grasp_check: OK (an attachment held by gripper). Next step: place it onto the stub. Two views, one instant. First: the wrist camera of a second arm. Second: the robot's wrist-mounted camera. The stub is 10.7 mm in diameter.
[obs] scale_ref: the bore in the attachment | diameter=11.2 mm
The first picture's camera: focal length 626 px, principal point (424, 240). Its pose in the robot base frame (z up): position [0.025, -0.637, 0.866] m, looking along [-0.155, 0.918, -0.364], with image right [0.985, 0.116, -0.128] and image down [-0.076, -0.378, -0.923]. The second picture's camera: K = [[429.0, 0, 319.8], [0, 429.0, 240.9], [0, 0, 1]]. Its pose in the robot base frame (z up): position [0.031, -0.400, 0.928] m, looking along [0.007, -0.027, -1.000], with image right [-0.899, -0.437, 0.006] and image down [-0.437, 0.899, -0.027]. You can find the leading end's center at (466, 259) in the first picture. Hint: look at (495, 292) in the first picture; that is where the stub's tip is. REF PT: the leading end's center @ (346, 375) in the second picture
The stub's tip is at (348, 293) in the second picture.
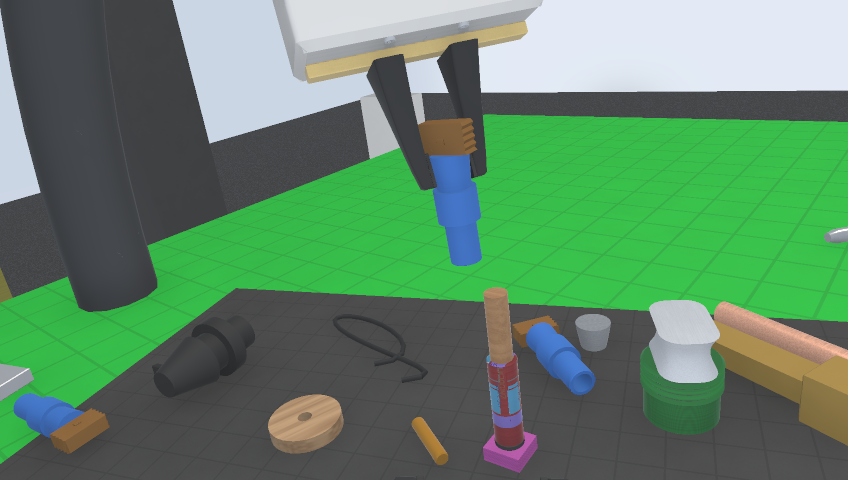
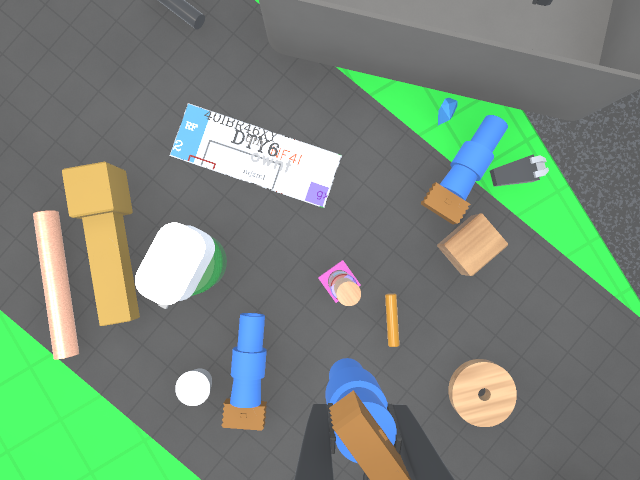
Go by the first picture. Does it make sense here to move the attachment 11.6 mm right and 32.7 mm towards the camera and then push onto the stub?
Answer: Not yet. Tilt the attachment's tail end 2.8° right, pivoting on its leading end. Then make that move, and push it straight on.
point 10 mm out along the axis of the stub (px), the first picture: (493, 272)
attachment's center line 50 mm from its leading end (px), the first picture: (449, 160)
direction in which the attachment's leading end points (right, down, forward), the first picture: [0.18, 0.92, 0.34]
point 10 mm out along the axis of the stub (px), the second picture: (350, 296)
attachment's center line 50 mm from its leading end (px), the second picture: (363, 427)
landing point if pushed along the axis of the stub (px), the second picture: (346, 374)
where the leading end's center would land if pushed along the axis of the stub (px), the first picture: (467, 264)
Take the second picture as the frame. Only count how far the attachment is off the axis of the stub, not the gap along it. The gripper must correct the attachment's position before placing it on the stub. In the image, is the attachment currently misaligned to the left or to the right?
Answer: To the left
